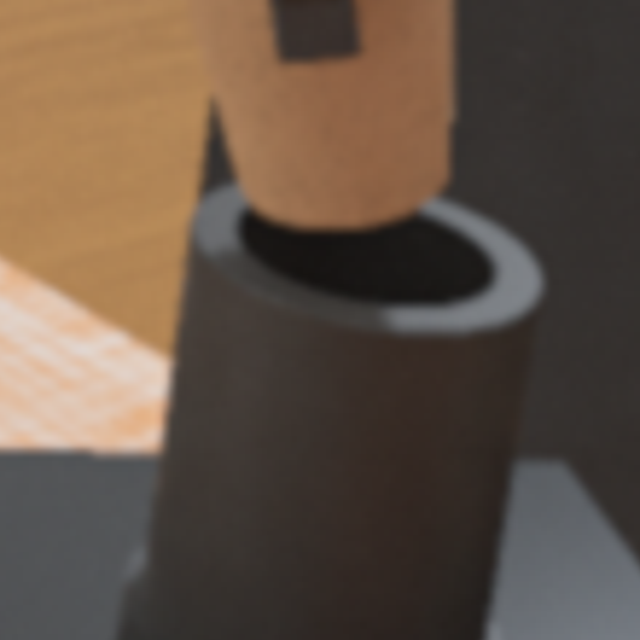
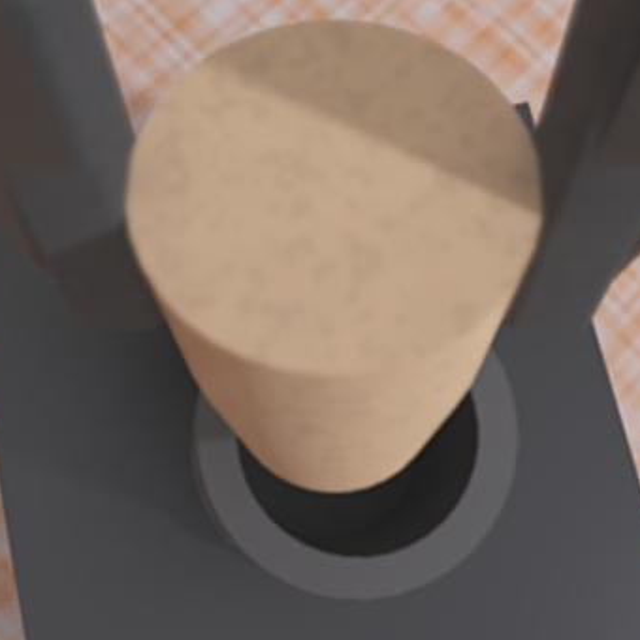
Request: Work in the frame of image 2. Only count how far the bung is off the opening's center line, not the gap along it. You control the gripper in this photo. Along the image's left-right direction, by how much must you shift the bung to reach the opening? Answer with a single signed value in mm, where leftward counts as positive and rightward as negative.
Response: -4 mm
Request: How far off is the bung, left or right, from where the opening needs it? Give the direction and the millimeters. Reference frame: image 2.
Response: 4 mm left
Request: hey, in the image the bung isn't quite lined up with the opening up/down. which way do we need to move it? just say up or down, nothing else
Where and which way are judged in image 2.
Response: down
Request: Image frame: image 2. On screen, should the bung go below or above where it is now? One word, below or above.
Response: below
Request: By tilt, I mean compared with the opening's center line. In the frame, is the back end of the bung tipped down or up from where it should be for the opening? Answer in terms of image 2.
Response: up
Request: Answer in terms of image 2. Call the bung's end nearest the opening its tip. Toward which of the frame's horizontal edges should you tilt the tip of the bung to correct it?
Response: Toward the top edge
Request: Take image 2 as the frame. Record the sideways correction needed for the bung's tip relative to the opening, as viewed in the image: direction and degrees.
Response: Left, 5°
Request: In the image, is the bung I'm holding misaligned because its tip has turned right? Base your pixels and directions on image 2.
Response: Yes
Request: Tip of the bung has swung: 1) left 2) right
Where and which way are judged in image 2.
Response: 2
